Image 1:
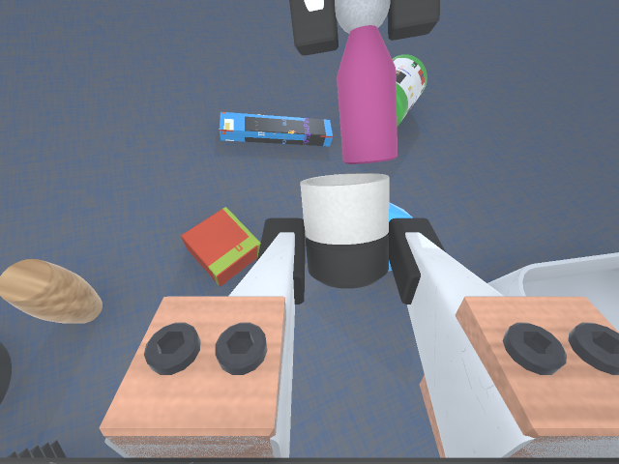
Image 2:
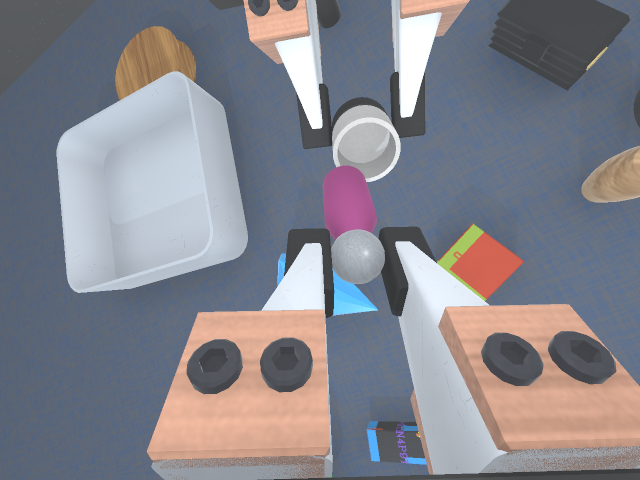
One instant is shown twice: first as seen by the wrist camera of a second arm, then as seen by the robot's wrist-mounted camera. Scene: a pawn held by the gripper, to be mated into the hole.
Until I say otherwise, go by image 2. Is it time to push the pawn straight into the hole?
Not yet. Tilt the pawn's tail end 2 deg to the left, pivoting on its leading end. Move the pawn 8.4 mm to the right and 7.9 mm toward the viewer. Then guide it straight in.
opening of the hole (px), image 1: (343, 178)
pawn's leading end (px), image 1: (369, 160)
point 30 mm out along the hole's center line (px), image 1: (337, 29)
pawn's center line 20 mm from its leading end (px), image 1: (365, 74)
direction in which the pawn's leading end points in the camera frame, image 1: [0.12, 0.95, 0.30]
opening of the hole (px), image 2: (366, 152)
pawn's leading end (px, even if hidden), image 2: (344, 185)
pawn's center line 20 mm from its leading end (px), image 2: (350, 221)
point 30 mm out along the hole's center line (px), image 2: (380, 205)
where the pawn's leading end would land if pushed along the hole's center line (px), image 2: (343, 180)
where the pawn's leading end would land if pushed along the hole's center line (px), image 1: (370, 172)
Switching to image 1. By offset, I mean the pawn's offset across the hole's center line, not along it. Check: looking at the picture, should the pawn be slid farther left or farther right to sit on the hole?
Farther left
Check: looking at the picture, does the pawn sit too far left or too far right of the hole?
Too far right
